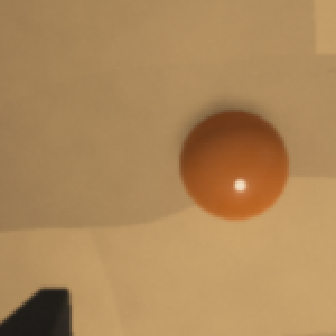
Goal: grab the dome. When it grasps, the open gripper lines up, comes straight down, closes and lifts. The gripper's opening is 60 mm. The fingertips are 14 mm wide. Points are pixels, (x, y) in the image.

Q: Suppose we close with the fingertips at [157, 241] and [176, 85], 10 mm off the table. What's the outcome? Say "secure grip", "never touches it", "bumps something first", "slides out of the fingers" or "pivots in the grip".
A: never touches it
